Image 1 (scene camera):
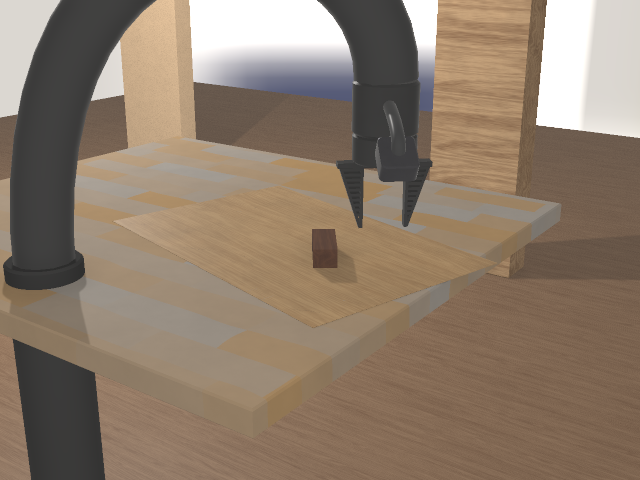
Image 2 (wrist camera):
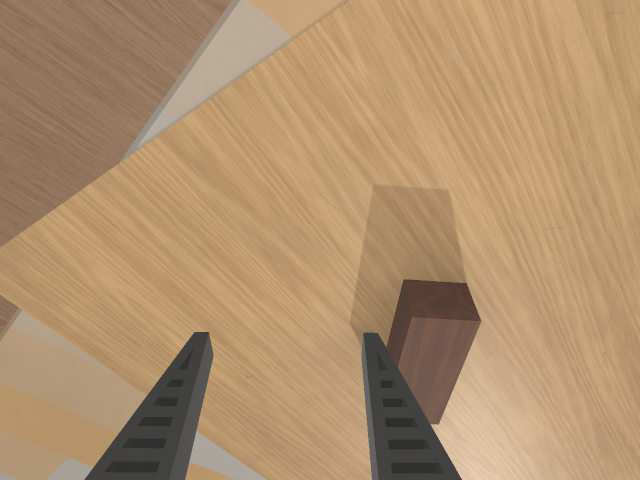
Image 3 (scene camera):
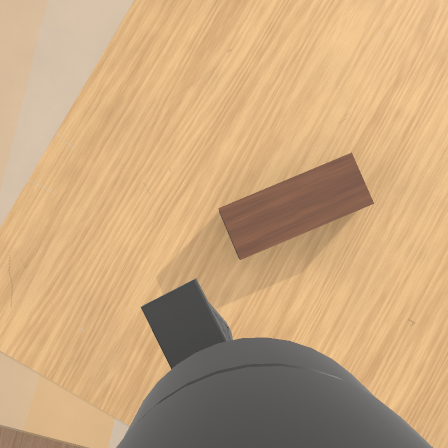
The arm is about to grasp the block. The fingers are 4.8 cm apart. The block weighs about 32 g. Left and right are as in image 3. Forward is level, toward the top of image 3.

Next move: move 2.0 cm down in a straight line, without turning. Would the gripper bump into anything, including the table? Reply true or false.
false
